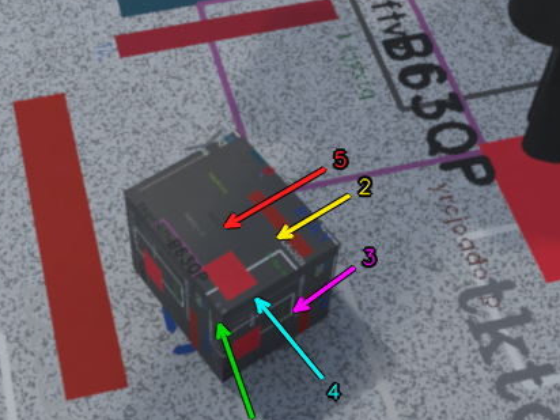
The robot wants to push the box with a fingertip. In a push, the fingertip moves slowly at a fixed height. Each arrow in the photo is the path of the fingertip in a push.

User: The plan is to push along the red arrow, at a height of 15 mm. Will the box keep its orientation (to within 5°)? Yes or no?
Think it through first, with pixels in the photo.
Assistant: The push goes from (323, 169) to (226, 225).
In the photo, it goes mostly left.
The center of mass is at (229, 256). Projected to the push's height, it's at (229, 273).
The push's line passes above the center of mass.
Pushing left, above the center of mass, turns it counterclockwise.
Answer: No
